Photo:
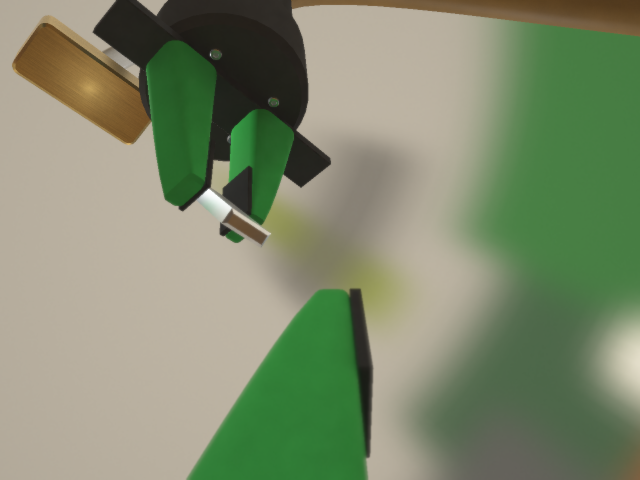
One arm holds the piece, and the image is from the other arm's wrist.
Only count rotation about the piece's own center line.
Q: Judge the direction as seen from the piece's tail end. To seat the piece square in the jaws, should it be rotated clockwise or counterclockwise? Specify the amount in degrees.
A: 0°
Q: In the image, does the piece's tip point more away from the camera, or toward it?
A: Toward
